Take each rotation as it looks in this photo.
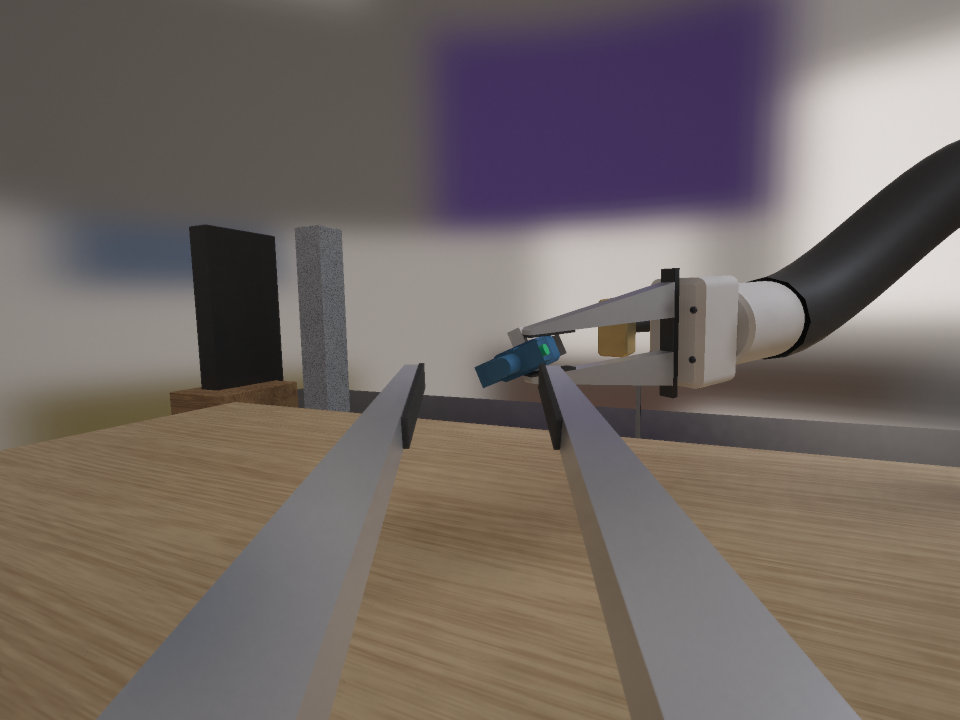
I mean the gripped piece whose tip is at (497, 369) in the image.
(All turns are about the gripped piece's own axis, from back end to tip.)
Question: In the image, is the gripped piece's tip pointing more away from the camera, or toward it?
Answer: toward
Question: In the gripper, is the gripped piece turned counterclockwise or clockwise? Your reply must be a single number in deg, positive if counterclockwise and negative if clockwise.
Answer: 23
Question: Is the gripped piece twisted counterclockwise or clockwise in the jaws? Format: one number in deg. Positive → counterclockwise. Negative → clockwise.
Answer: 23
